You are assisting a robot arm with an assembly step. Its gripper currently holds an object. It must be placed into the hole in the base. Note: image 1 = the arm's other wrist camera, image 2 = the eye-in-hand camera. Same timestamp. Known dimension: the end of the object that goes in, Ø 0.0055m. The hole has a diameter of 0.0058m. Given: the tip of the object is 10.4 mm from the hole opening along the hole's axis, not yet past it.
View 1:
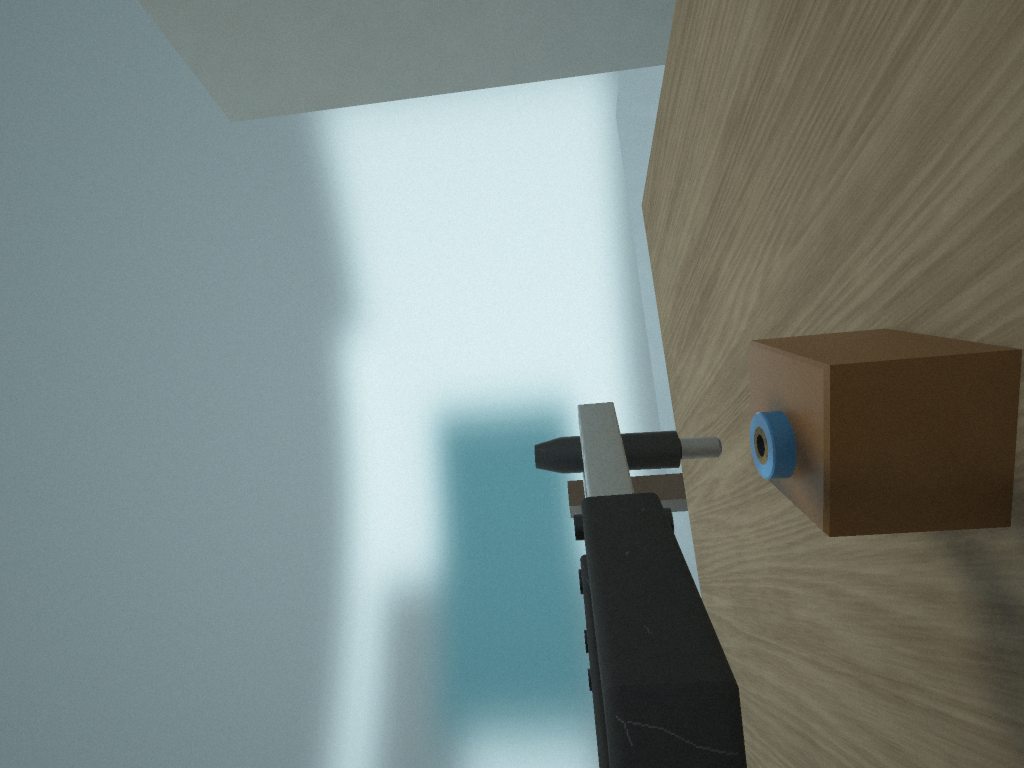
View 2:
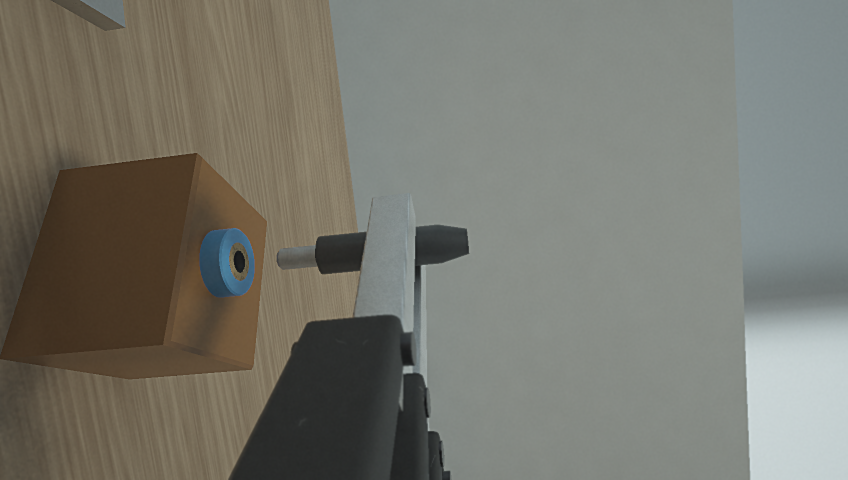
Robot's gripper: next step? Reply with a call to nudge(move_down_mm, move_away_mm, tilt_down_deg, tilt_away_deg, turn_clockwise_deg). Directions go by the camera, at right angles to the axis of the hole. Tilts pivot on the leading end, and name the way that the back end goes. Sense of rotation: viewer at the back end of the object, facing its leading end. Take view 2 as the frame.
nudge(-0.5, -0.4, 0, -1, 0)
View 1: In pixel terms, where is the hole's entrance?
(760, 445)
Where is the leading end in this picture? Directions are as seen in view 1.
(719, 446)
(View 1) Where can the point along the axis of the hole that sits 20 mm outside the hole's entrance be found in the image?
(682, 451)
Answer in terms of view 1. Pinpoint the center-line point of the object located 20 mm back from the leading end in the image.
(641, 450)
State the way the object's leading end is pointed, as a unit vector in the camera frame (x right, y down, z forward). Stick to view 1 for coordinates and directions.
[0.99, -0.06, -0.09]
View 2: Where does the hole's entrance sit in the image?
(239, 261)
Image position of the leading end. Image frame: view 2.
(279, 259)
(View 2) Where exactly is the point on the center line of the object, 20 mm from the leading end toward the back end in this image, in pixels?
(356, 251)
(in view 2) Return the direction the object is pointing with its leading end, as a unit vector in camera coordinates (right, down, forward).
[-0.99, 0.10, 0.07]
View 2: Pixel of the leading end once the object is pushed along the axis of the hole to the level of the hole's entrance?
(240, 263)
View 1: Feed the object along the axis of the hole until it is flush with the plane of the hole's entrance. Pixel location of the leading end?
(761, 443)
